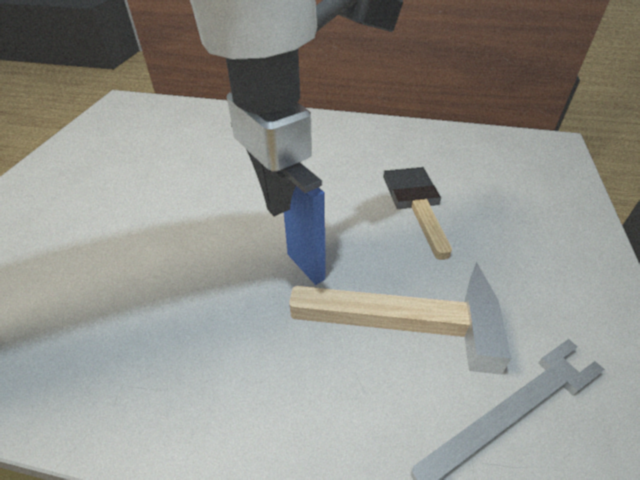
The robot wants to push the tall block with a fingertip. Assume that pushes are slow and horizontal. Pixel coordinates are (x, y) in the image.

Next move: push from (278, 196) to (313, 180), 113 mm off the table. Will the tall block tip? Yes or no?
Yes
